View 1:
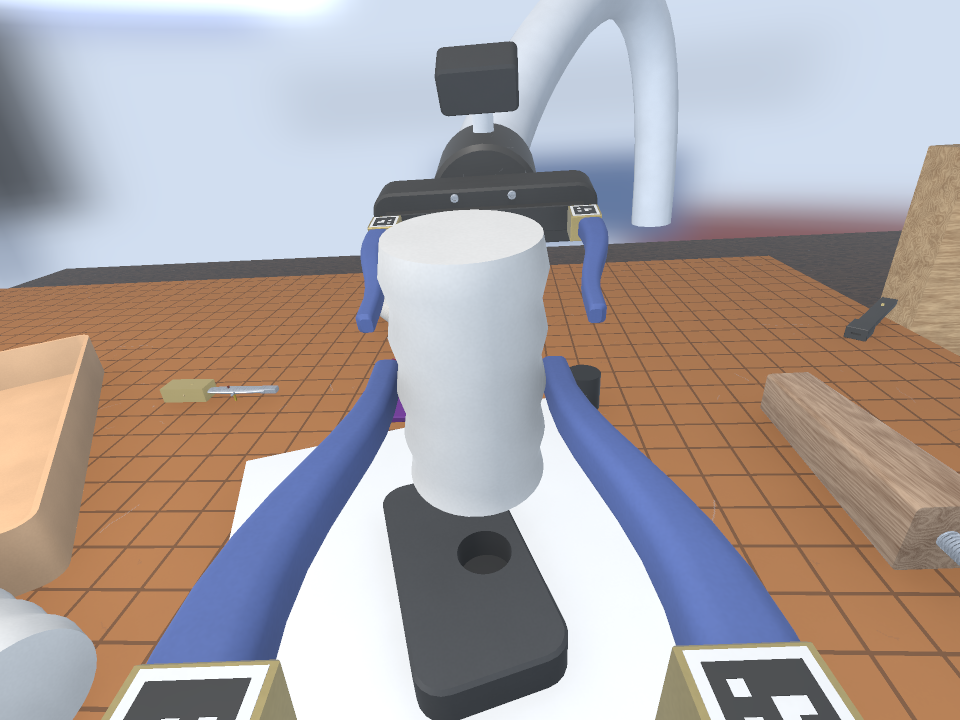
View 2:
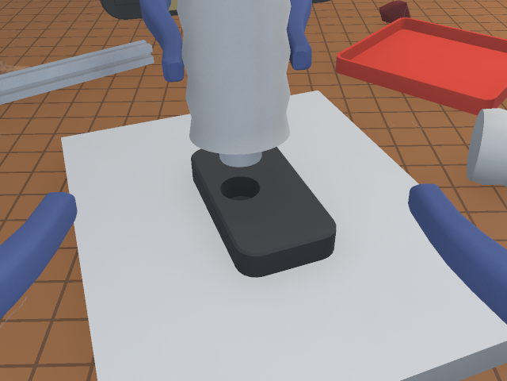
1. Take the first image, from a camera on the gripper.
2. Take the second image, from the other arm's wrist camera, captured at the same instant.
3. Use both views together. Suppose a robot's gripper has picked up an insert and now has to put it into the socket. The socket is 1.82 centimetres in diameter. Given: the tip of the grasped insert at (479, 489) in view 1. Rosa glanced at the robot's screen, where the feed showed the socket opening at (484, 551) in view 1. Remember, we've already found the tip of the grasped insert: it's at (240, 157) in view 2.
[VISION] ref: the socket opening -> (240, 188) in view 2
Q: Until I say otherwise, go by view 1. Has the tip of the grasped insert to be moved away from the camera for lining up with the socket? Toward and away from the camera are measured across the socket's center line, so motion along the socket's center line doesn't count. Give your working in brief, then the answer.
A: View 1: bottom at (479, 489), socket at (484, 551)
View 2: bottom at (240, 157), socket at (240, 188)
Let g be the gap along the axis, d the offset away from view 1's camera, and s the offset to the right in view 1
s ≈ -0.2 mm
In view 1 it looks 19.0 mm out along the axis: 0.68 g + 0.74 d = 19.0
In view 2 it looks 12.7 mm out along the axis: 0.8 g - 0.59 d - 0.05 s = 12.7
Solving: g = 20.7 mm, d = 6.6 mm
Final answer: No
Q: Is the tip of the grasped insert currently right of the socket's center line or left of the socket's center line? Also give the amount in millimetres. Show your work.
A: Bottom at (479, 489), socket at (484, 551)
Gap along the axis ≈ 20.8 mm
Pushed straight in, it lands at (482, 536)
Its miss has a component of 0.5 px left
Scale that way ≈ 2.95 px/mm
Offset = 0.5 / 2.95 = 0.2 mm
Final answer: 0.2 mm left
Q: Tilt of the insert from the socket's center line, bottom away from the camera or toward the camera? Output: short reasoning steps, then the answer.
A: Bottom at (479, 489)
50 mm back along its center line: (470, 360)
If it were straight, that would be at (468, 350)
The difference has a component of 9.3 px toward the camera
At about 1.56 px/mm, that's 9.3 / 1.56 = 6.0 mm
Its back end leans asin(6.0 / 50) = 7° that way, so its bottom points away from the camera
Final answer: Away
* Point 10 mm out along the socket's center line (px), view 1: (482, 529)
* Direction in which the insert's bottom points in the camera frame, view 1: [0.05, 0.84, 0.54]
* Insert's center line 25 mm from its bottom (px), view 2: (238, 101)
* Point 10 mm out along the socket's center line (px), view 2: (239, 169)
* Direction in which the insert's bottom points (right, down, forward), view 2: [0.03, 0.86, 0.50]
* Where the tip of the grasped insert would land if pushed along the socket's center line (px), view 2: (242, 197)
